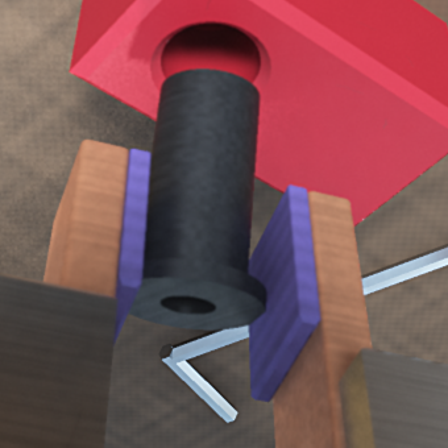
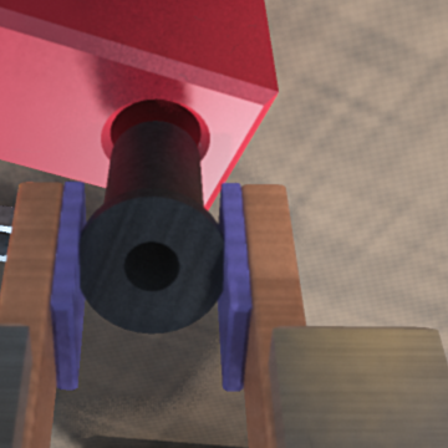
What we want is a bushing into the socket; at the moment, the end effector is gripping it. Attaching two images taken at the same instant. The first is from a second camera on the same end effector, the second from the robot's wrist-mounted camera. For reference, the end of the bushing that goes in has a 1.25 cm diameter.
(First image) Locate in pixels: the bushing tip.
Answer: (210, 94)
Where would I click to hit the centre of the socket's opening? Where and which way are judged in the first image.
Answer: (210, 69)
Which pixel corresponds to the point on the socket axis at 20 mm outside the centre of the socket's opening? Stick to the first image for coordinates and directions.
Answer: (210, 187)
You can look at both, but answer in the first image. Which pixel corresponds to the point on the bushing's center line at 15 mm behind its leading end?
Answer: (198, 209)
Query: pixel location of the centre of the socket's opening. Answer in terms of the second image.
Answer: (155, 140)
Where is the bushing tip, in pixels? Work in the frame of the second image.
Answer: (155, 163)
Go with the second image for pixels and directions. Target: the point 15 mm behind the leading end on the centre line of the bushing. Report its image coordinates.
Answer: (153, 217)
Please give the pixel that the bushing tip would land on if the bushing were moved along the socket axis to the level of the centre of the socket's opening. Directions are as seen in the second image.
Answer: (155, 139)
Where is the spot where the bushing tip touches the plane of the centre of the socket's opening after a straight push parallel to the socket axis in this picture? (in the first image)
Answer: (210, 69)
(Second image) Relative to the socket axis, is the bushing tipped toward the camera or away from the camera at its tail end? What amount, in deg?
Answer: 20° toward
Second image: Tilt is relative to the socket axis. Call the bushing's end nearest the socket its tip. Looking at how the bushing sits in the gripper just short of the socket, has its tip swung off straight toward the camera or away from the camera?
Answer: Its tip has swung 20° away from the camera.
